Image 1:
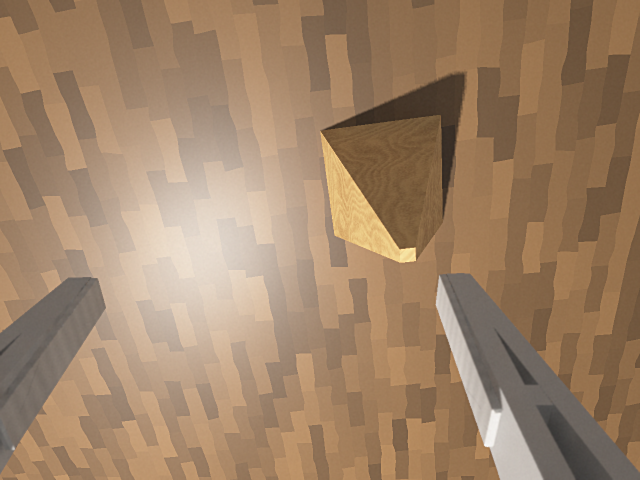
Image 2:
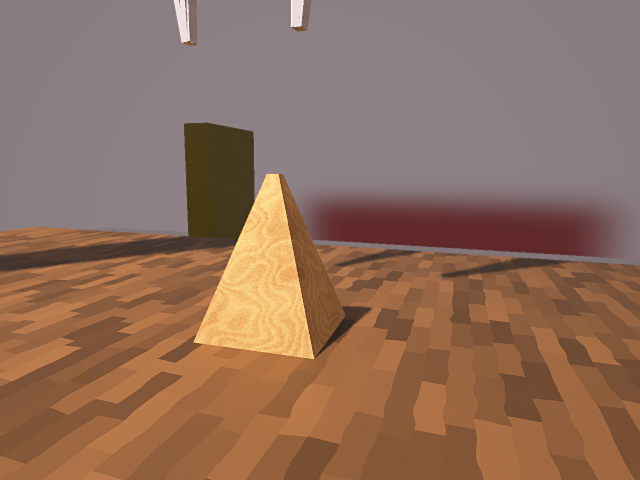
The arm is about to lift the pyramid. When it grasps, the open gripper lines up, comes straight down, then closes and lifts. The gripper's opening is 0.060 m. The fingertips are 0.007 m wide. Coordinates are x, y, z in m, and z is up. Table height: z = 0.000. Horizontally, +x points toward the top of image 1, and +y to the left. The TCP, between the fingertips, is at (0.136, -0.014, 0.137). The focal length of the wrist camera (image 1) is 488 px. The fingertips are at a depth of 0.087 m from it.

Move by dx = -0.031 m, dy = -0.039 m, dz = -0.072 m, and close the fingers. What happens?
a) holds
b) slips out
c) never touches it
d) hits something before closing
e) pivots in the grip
a

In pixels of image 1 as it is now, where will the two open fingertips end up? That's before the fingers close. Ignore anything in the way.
(319, 246) and (496, 244)

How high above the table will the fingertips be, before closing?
0.065 m
